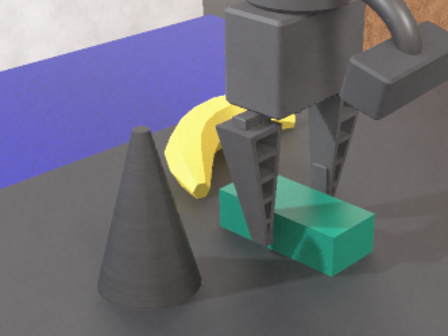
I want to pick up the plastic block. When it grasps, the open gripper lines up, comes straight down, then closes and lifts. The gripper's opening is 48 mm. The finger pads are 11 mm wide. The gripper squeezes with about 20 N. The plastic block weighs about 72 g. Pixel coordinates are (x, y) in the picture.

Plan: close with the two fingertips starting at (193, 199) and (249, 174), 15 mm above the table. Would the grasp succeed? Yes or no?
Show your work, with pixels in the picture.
Way in: clear.
Between the pads: nothing. They close 9 mm to the side of it.
Answer: No
